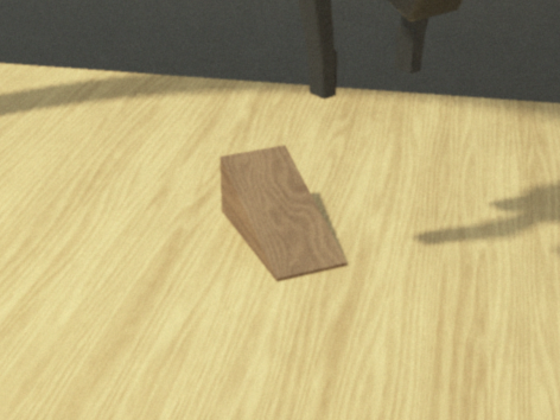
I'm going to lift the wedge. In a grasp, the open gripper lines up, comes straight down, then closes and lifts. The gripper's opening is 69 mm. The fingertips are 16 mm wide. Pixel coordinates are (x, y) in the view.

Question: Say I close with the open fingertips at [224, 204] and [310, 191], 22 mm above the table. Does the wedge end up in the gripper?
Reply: Yes
